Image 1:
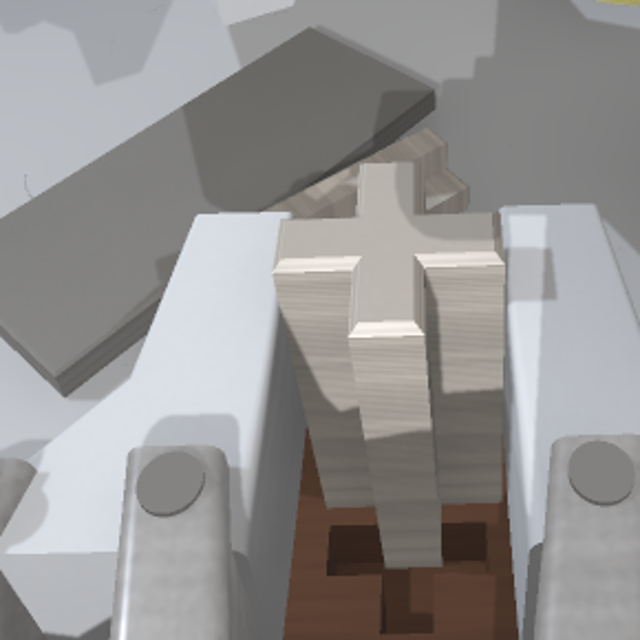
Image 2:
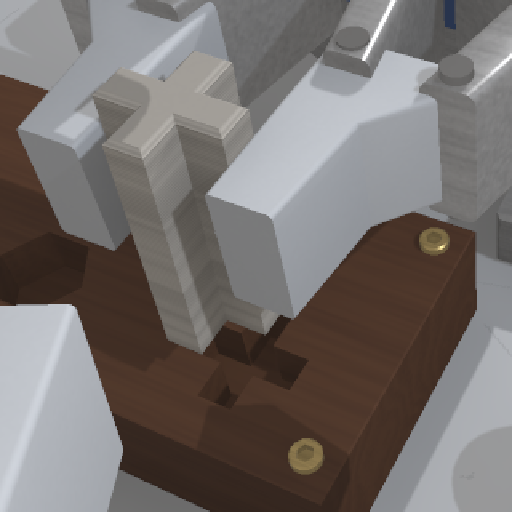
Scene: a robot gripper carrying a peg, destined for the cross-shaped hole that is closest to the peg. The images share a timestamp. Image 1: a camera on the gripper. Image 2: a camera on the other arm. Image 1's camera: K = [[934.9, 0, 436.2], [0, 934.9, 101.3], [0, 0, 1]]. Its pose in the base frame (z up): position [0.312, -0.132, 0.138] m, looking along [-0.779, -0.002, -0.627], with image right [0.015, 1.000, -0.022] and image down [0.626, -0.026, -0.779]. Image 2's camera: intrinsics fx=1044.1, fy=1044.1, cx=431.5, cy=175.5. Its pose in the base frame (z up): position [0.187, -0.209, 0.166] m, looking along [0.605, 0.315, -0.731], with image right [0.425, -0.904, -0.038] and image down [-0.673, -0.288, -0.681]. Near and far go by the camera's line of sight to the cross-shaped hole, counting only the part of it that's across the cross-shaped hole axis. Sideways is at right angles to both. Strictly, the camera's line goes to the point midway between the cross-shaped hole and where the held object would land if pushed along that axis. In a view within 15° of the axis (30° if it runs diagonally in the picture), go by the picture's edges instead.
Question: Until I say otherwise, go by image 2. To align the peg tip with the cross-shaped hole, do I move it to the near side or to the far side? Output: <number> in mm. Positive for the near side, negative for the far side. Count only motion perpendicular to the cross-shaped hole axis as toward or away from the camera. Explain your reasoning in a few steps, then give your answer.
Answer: Image 2: bottom at (222,302), cross-shaped hole at (247,354)
Image 1: bottom at (414,483), cross-shaped hole at (407,548)
Let g be the gap along the axis, d the offset away from image 2's camera, and s the offset to the right in image 2
s ≈ -1.3 mm
In image 2 it looks 8.6 mm out along the axis: 0.58 g + 0.82 d + 0.01 s = 8.6
In image 1 it looks 6.5 mm out along the axis: 0.44 g - 0.68 d - 0.59 s = 6.5
Solving: g = 14.0 mm, d = 0.6 mm
Answer: 0.6
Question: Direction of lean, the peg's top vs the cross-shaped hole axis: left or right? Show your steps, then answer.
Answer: Bottom at (222,302)
30 mm back along its center line: (185,163)
If it were straight, that would be at (179,165)
The difference has a component of 6.4 px right
At about 7.83 px/mm, that's 6.4 / 7.83 = 0.8 mm
Its top leans asin(0.8 / 30) = 2° that way, so its bottom points left
Answer: Right
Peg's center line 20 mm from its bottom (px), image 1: (403,382)
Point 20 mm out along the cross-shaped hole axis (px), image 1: (400,460)
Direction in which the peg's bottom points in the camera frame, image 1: [0.04, 0.76, 0.64]
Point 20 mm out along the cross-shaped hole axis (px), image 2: (224,278)
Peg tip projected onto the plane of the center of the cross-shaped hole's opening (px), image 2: (238,353)
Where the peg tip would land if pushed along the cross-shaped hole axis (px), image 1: (418,543)
